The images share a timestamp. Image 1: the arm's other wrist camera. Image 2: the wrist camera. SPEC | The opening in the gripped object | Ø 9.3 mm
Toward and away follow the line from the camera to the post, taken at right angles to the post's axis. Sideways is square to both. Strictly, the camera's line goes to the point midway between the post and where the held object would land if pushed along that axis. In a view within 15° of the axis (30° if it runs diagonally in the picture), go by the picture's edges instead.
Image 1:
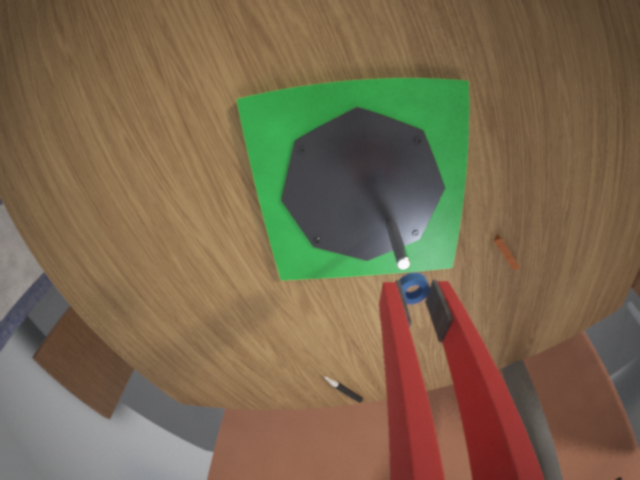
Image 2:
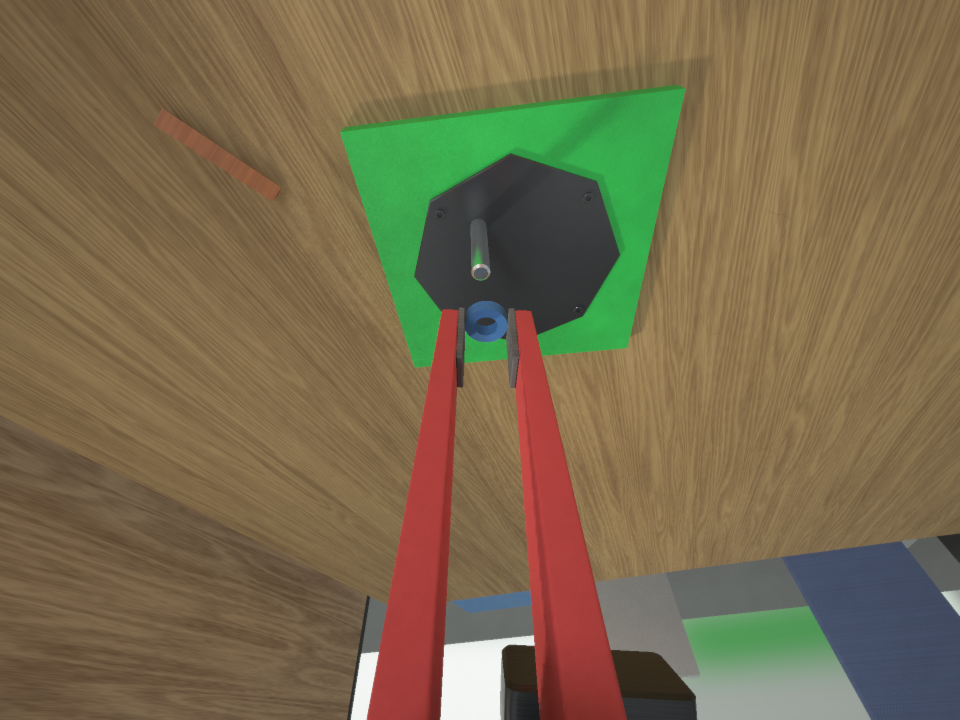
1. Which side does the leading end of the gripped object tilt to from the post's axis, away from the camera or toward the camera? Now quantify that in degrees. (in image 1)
0 degrees
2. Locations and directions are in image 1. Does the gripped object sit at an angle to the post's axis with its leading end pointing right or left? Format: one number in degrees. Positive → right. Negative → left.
-2
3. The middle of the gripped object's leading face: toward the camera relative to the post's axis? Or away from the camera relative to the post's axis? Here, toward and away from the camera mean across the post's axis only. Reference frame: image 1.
toward
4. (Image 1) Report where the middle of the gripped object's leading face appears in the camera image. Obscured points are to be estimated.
(411, 284)
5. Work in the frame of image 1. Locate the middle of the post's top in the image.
(403, 264)
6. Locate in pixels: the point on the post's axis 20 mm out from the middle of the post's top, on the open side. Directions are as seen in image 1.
(410, 287)
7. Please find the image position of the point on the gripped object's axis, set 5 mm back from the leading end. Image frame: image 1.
(413, 291)
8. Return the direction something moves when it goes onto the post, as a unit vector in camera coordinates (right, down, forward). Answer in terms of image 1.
[0.06, -0.54, 0.84]
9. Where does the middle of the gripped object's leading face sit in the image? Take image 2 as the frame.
(486, 317)
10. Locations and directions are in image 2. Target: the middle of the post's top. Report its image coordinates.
(480, 273)
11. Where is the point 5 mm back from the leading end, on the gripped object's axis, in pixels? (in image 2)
(486, 325)
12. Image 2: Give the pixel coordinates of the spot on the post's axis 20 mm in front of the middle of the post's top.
(482, 300)
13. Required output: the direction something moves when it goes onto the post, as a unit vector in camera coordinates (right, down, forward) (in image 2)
[-0.03, -0.70, 0.72]
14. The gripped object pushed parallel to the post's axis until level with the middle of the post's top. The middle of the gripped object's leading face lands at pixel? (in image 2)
(484, 284)
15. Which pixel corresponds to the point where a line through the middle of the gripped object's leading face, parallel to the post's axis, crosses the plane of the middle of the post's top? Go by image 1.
(402, 257)
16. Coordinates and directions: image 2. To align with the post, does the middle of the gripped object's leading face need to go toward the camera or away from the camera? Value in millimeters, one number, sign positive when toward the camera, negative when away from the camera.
5.6
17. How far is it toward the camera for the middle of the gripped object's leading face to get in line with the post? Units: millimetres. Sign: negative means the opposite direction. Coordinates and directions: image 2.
5.6
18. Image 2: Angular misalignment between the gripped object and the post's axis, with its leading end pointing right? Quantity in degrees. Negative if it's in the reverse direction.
2
